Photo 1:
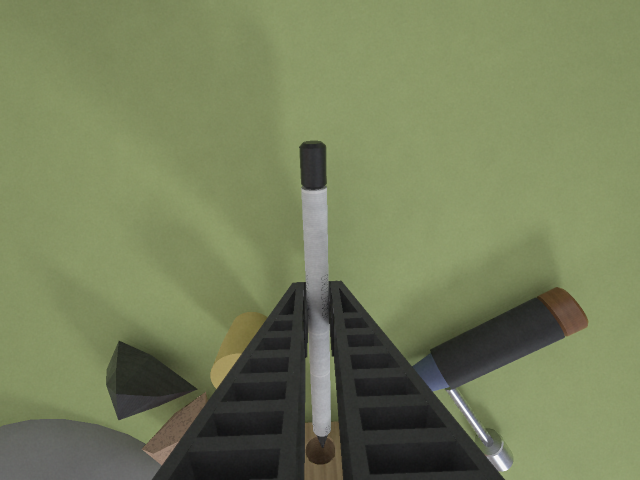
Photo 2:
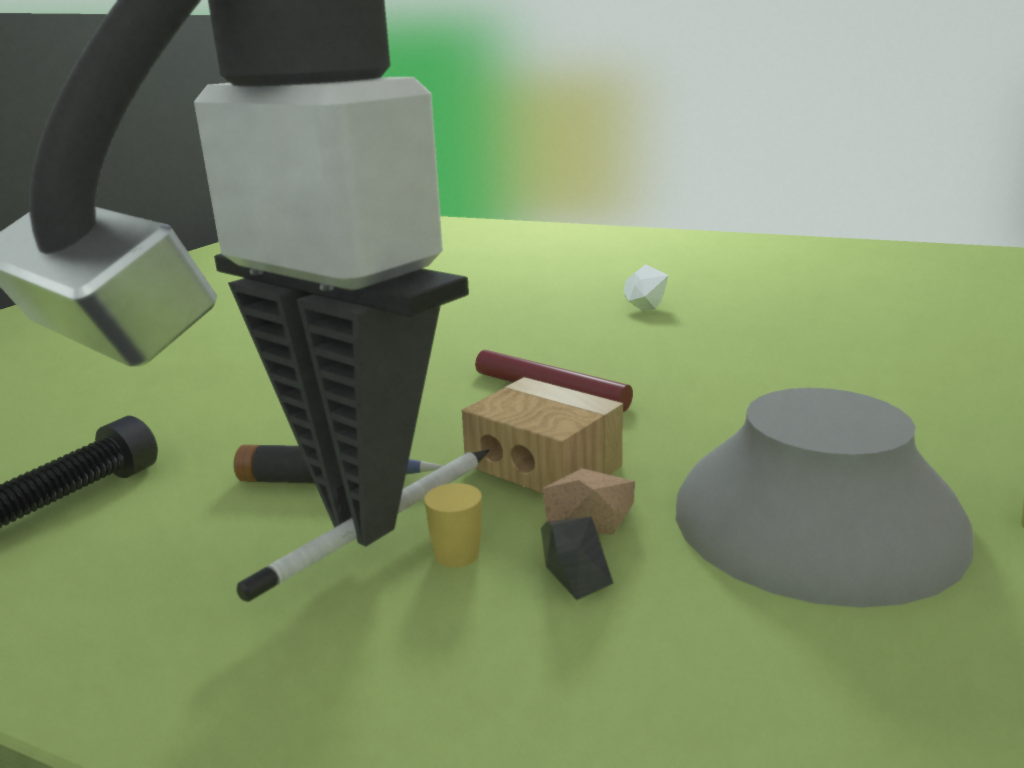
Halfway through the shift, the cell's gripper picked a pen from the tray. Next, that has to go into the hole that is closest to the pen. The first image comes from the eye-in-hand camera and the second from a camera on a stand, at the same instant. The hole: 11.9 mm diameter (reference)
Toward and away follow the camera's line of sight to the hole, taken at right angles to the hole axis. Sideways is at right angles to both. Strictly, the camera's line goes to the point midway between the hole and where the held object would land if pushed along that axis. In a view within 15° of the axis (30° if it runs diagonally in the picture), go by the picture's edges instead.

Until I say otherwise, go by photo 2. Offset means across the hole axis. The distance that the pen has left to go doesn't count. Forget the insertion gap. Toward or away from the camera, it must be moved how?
Toward the camera
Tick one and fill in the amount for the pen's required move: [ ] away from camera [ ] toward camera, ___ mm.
Toward camera, 1.1 mm
